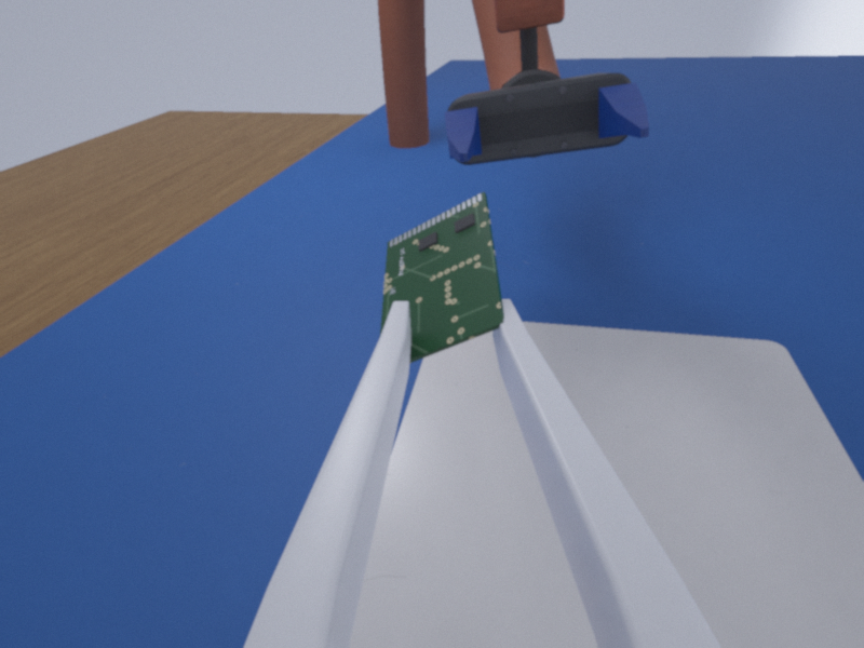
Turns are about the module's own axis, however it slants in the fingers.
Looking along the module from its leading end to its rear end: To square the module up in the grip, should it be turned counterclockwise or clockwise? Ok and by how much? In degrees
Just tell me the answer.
31° counterclockwise

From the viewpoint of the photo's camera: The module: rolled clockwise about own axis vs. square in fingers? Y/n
no

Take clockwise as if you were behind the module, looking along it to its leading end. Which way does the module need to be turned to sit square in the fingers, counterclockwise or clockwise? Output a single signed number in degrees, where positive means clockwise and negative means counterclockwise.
+31
